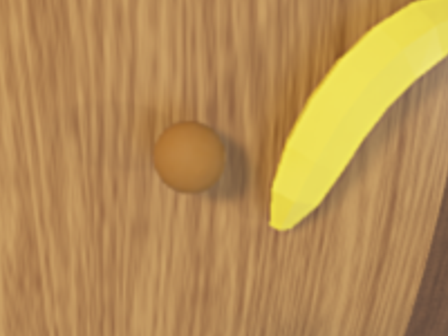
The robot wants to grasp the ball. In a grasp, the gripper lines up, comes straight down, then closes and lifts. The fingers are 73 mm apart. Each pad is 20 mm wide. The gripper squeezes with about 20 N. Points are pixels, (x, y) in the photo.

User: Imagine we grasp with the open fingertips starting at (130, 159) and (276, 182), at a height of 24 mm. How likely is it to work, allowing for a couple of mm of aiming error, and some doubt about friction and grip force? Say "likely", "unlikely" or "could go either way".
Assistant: could go either way
